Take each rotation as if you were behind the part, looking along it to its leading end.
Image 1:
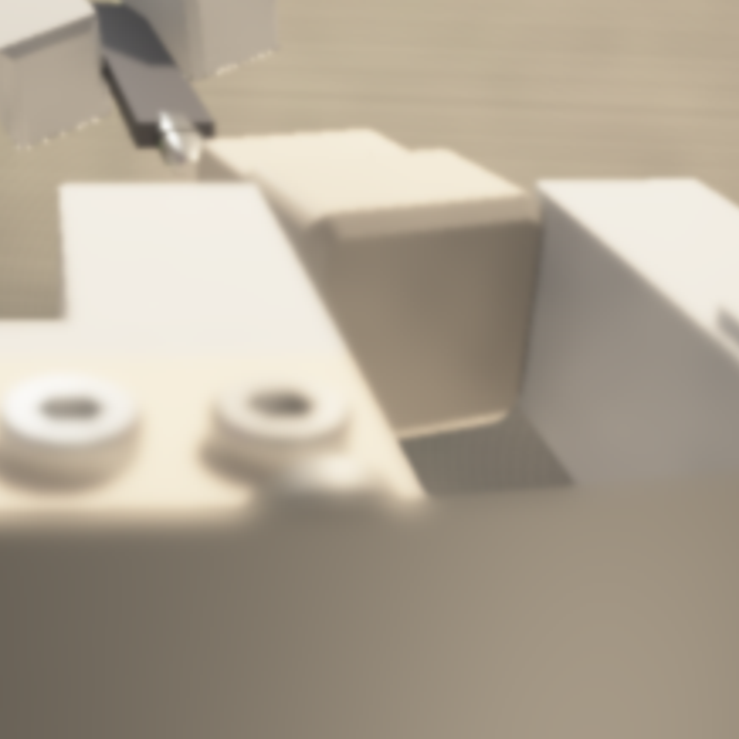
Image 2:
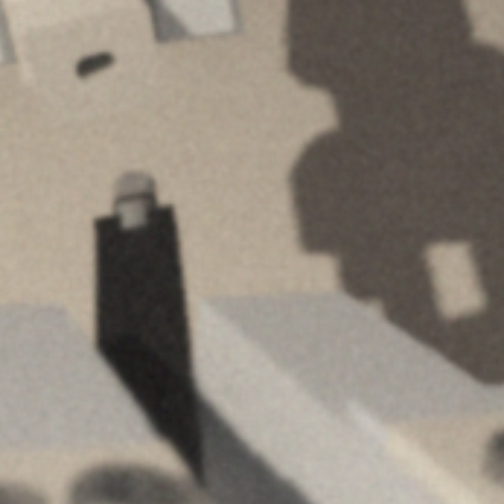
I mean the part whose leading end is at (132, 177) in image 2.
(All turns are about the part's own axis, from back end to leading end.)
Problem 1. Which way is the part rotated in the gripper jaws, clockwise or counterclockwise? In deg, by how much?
18 degrees counterclockwise

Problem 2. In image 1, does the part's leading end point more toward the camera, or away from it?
toward

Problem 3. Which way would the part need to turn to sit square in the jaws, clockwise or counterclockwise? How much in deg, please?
18 degrees clockwise
